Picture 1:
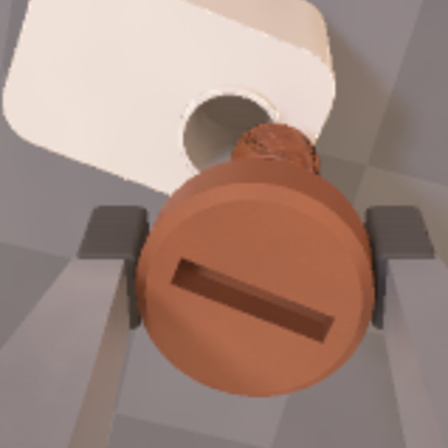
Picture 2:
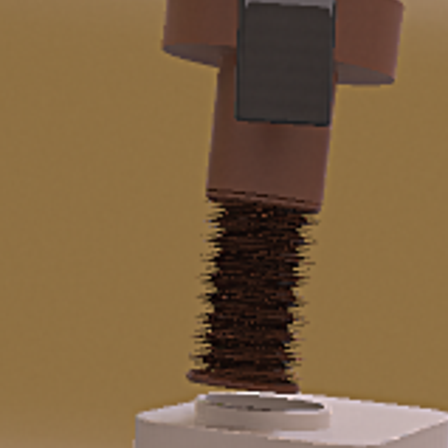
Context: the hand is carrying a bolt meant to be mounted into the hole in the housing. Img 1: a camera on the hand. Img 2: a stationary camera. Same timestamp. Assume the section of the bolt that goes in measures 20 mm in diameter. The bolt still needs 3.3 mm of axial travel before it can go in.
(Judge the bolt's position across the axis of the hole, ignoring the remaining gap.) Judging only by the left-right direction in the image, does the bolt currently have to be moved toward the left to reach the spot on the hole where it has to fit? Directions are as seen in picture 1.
Yes
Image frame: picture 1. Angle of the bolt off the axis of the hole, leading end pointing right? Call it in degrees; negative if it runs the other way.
3
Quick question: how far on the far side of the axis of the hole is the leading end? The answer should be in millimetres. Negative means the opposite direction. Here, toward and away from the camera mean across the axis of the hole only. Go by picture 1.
3.4
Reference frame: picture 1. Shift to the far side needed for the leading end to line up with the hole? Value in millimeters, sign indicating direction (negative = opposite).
-3.4
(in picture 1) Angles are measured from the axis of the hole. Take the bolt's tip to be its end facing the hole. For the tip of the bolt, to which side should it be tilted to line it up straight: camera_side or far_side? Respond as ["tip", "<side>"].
["tip", "camera_side"]
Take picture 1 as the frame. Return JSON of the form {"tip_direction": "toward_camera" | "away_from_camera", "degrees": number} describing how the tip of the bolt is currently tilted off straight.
{"tip_direction": "away_from_camera", "degrees": 2}
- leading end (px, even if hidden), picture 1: [275, 163]
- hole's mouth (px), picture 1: [230, 140]
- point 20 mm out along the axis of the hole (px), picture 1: [225, 174]
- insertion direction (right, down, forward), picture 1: [0.03, -0.43, 0.90]
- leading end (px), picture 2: [242, 387]
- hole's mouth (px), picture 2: [264, 401]
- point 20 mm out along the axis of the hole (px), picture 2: [272, 284]
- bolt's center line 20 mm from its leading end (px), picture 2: [256, 266]
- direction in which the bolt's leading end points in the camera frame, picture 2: [-0.13, 0.97, 0.19]
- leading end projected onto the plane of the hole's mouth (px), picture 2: [241, 406]
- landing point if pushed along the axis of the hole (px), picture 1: [275, 158]
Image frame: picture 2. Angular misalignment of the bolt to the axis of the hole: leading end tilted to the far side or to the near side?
near side
